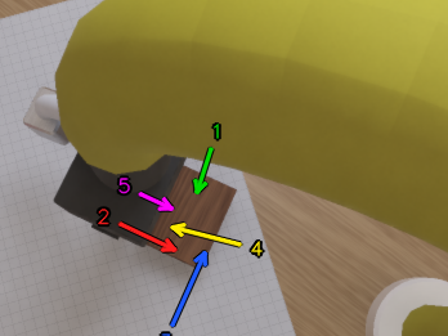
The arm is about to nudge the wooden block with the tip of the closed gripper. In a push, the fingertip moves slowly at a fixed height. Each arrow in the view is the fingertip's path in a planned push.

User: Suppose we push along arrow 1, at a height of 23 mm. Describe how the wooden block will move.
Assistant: It slides along with almost no turn.

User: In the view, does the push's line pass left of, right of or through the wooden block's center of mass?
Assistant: Through it

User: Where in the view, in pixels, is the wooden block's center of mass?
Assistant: (189, 217)

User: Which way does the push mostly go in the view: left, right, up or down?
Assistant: down

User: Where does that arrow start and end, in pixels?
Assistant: From (211, 149) to (197, 191)
